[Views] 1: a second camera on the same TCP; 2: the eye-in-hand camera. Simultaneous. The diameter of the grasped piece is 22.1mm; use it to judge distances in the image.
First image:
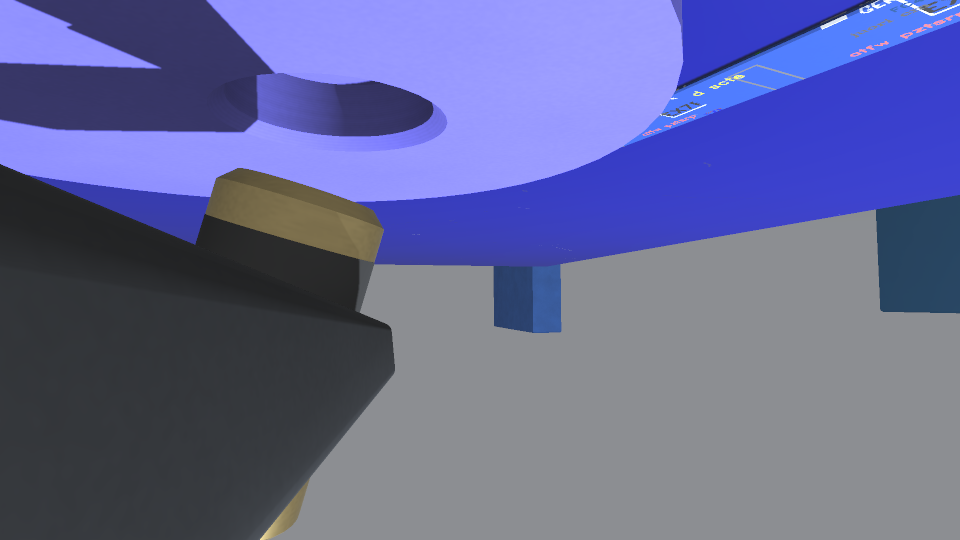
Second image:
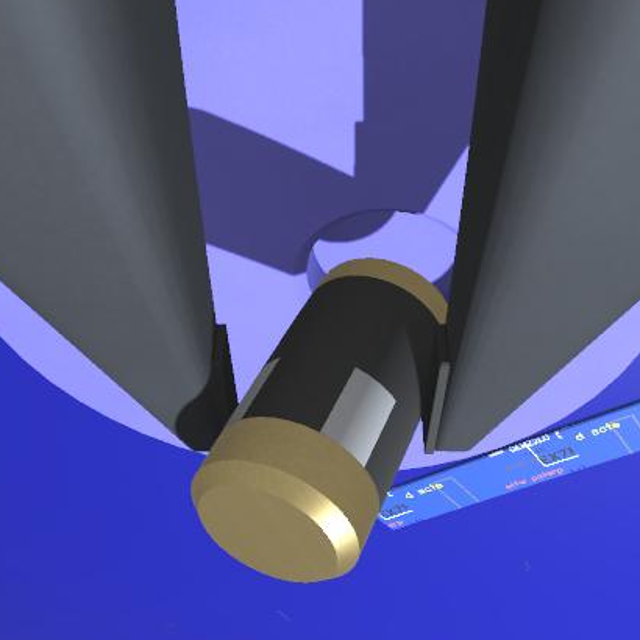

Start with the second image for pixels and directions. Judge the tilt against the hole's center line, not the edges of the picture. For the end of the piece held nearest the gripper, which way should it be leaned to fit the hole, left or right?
right
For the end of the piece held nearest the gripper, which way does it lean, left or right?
left
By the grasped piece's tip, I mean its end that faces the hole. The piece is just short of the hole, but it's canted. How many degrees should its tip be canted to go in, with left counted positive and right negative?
+16°
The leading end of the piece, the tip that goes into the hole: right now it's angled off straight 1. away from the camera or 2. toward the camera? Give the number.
1
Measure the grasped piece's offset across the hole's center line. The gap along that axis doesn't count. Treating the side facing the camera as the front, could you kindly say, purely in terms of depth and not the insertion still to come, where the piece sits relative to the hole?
In front of it
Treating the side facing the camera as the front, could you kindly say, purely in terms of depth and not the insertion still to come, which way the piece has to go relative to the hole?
Toward the back
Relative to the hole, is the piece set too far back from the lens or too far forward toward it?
Too far forward toward the lens, 4.9 mm.
